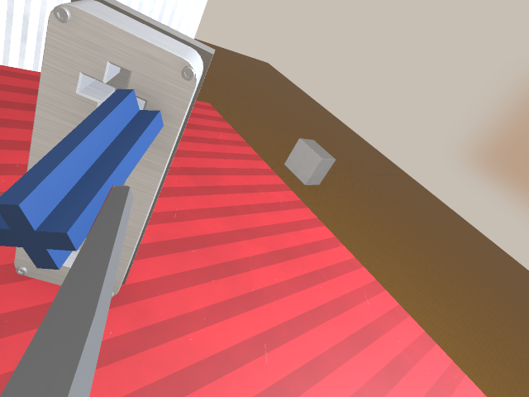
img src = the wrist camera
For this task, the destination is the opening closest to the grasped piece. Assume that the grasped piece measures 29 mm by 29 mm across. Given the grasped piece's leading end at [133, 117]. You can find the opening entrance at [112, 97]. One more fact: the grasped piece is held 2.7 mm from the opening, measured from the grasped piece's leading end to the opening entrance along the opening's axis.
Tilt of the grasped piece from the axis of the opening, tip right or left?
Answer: Right
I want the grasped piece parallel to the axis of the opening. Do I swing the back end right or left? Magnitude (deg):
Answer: Right, 8°
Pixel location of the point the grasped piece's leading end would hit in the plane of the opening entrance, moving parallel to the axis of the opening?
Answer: [135, 115]
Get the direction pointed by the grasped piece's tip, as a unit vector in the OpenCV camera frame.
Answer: [0.11, -0.64, 0.76]
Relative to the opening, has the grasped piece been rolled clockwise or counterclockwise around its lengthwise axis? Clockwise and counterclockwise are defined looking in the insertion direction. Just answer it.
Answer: Counterclockwise
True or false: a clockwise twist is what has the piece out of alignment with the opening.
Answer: False
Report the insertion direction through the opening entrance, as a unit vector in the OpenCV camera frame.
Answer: [-0.04, -0.55, 0.83]
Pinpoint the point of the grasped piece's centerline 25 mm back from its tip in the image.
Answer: [111, 143]
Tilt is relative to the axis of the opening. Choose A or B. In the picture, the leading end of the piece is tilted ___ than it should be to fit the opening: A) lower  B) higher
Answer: B
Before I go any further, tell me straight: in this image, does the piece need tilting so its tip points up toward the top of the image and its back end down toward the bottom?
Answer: No
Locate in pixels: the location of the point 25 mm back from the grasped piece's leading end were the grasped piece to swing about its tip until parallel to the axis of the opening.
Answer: [118, 137]
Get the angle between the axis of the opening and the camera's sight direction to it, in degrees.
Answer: 27°
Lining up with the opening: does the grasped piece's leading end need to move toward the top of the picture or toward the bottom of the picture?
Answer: Up
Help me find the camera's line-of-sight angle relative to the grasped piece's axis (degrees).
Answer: 37°
